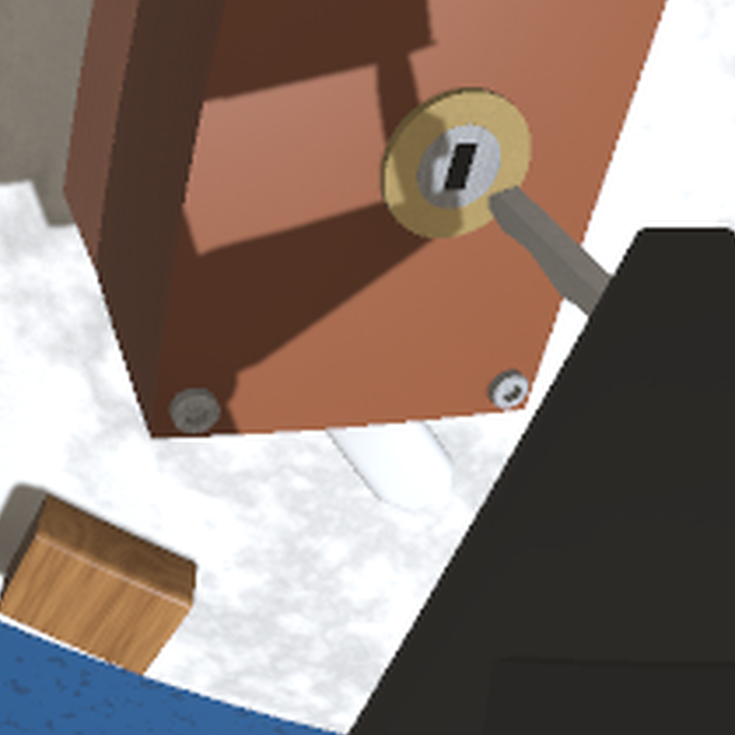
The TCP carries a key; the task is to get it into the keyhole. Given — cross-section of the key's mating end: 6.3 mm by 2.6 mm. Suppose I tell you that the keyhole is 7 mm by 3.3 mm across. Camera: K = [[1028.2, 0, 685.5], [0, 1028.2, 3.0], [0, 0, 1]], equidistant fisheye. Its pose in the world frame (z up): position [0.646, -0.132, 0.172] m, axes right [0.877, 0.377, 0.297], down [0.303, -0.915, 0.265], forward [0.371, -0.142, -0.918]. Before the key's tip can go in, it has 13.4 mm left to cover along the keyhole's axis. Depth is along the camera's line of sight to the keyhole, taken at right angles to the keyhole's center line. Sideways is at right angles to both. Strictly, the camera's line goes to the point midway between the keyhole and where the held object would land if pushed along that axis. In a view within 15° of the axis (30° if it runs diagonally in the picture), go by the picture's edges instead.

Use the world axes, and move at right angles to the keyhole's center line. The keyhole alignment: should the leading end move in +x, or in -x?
+x
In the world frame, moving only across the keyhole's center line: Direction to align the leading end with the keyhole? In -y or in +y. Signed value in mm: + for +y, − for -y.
-2.5
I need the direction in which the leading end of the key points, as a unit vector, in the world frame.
[-0.36, -0.02, -0.93]
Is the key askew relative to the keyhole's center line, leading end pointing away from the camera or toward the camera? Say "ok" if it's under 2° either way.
ok
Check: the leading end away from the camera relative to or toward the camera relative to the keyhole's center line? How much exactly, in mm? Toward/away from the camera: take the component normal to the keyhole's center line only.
toward, 3.7 mm
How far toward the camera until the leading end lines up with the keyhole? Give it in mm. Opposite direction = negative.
-3.7
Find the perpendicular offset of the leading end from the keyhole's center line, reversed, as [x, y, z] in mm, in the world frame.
[2.6, -2.5, -1.0]
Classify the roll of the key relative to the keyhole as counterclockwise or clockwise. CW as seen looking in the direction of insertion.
counterclockwise
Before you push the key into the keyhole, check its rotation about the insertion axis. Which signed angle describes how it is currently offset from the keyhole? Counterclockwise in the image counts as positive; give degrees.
+25°
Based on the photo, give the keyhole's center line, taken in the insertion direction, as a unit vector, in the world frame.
[-0.37, -0.02, -0.93]
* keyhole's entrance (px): (459, 167)
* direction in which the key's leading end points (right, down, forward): [-0.60, -0.34, 0.72]
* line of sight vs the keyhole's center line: 40°
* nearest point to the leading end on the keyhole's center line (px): (510, 218)
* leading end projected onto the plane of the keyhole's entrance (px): (447, 148)
